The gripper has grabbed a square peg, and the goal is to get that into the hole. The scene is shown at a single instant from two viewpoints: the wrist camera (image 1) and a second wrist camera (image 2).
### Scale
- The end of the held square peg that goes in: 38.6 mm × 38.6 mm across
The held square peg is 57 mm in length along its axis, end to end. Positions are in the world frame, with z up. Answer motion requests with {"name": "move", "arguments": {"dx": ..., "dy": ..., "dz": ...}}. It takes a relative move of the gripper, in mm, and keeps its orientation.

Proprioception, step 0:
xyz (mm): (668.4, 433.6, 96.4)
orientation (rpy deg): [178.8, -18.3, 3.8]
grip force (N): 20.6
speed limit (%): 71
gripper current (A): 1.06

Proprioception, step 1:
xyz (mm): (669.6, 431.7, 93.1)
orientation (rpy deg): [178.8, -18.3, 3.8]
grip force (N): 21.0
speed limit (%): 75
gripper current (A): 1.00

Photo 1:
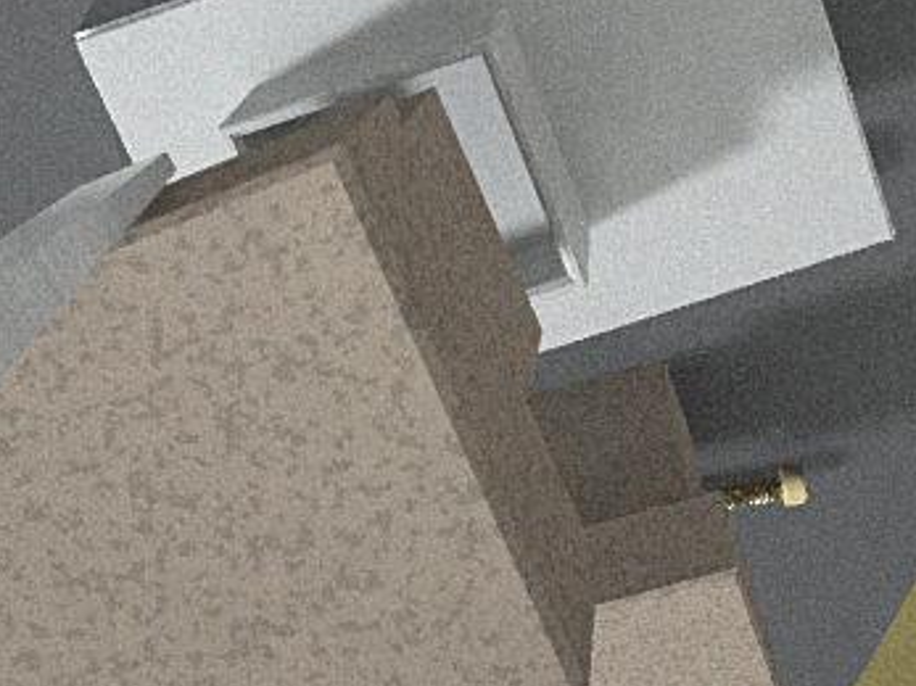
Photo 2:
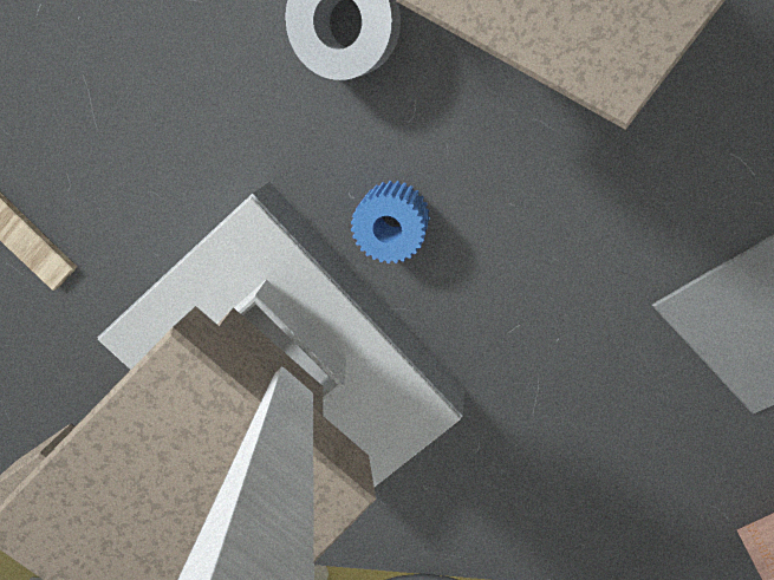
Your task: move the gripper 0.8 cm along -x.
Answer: {"name": "move", "arguments": {"dx": -8.0, "dy": 0.0, "dz": 0.0}}
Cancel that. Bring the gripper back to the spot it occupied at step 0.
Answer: {"name": "move", "arguments": {"dx": -1.2, "dy": 1.9, "dz": 3.3}}
